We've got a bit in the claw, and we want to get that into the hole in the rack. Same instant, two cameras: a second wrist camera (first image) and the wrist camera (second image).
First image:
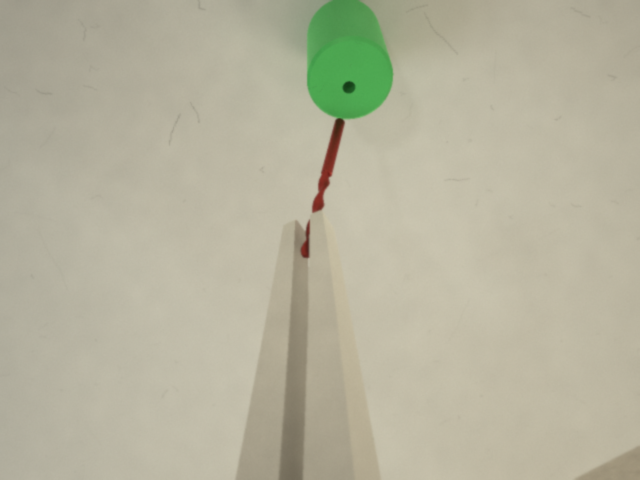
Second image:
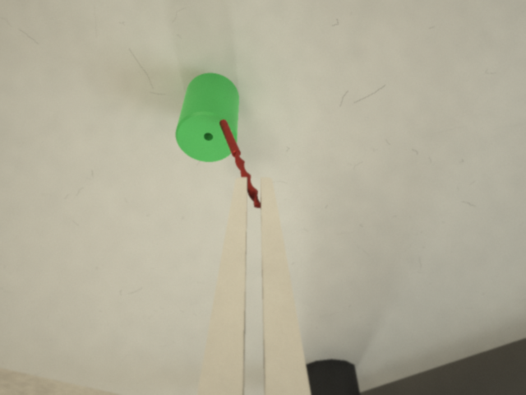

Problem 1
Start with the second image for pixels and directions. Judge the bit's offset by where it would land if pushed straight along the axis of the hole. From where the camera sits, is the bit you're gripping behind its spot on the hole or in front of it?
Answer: In front
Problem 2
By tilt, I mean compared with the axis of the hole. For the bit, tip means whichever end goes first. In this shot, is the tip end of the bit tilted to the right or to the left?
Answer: It's tilted to the left.
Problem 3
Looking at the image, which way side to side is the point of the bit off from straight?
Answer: Left
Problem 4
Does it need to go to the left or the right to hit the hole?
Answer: left
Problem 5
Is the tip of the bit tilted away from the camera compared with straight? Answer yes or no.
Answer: yes
